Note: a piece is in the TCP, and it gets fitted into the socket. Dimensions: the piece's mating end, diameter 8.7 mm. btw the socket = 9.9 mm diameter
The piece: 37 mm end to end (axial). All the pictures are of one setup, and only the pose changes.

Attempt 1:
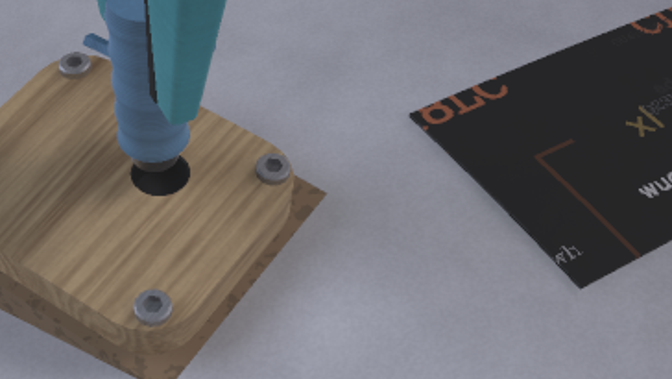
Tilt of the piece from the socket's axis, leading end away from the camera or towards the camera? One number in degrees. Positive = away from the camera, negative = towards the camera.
0
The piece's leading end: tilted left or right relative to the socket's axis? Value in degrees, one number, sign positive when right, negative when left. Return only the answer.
0
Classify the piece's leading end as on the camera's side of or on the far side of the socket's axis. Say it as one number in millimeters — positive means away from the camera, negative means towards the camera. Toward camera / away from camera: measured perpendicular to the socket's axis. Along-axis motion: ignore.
2.2

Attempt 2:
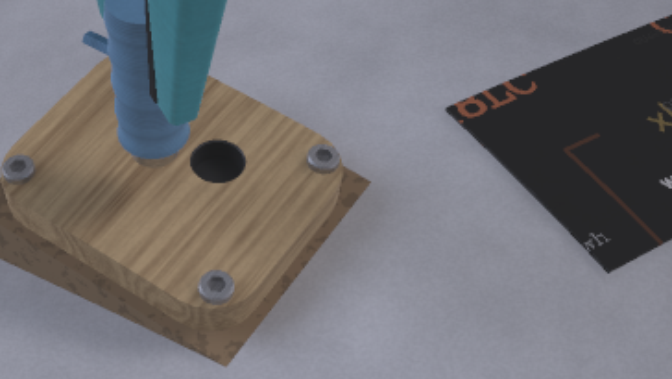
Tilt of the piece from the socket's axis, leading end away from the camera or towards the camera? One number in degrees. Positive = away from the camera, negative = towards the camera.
1
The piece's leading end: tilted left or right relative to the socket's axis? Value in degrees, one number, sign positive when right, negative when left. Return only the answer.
0
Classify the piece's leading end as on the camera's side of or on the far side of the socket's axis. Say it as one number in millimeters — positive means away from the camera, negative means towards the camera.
-5.1

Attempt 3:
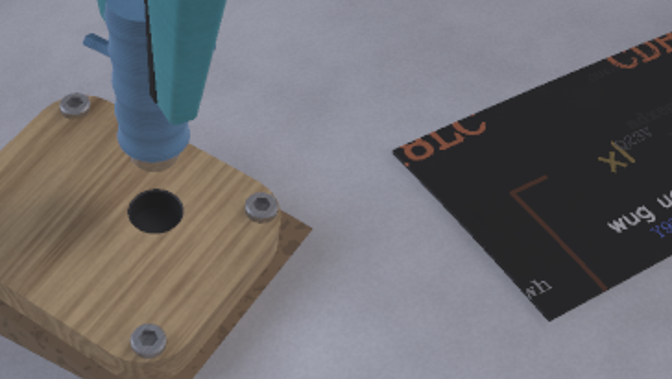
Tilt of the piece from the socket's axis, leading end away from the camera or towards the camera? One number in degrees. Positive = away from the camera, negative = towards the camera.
0
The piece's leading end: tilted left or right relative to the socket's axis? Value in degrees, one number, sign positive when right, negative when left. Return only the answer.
0
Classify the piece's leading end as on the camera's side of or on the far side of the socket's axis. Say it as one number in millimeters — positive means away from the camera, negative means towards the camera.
1.6

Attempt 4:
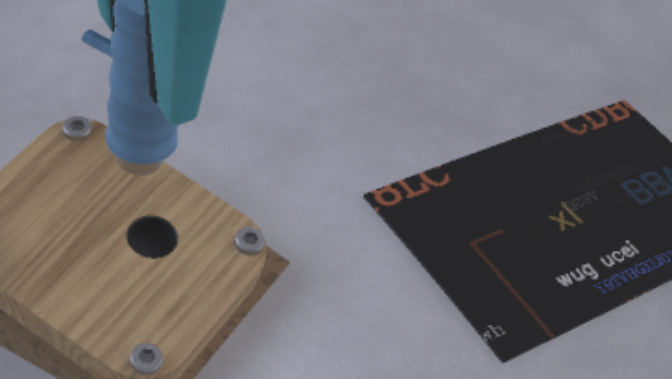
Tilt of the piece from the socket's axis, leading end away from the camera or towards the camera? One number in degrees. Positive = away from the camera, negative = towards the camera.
-2
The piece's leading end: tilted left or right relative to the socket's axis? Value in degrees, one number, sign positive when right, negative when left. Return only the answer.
2
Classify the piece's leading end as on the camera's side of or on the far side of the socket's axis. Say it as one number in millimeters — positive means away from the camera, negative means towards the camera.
-3.0

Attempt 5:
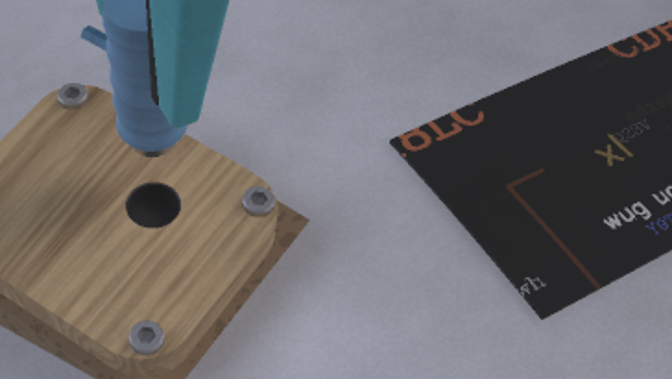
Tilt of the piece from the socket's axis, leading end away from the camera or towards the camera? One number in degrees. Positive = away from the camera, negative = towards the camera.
4
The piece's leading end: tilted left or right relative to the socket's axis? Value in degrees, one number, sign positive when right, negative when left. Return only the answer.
0
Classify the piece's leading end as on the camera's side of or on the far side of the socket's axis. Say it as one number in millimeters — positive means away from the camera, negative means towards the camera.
4.5

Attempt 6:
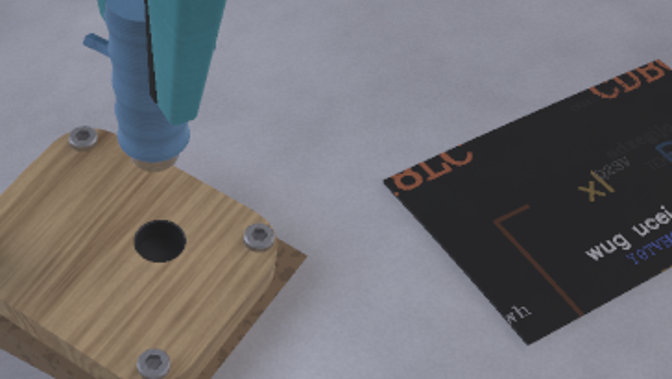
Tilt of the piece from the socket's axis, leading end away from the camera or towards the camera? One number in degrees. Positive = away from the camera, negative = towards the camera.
0
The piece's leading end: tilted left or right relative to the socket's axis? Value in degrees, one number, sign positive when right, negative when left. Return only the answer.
0
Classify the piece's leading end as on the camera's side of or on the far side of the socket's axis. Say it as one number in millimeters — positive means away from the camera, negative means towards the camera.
0.0

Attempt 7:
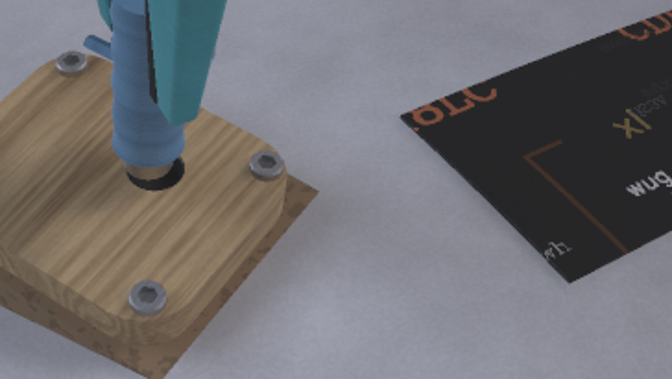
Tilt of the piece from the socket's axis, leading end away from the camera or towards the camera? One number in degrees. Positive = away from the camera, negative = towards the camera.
-3
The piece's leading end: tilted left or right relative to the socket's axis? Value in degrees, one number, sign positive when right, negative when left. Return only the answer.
-2
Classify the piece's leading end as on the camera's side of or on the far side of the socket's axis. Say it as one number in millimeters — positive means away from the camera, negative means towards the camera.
-2.0

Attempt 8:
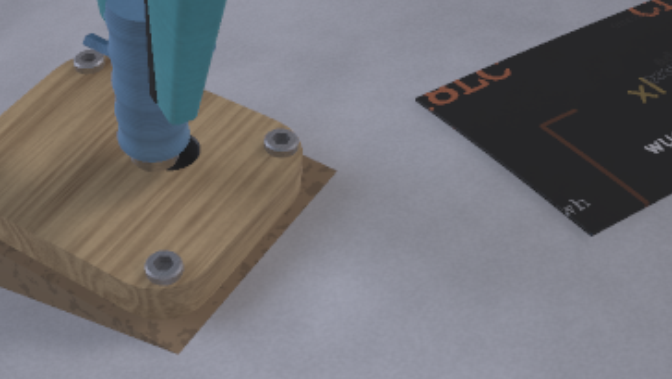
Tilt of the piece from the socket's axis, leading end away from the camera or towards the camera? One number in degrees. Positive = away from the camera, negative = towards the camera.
7
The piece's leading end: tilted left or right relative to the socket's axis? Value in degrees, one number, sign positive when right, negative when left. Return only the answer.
-2
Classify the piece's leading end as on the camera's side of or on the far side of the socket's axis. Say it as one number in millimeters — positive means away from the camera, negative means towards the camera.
-4.1
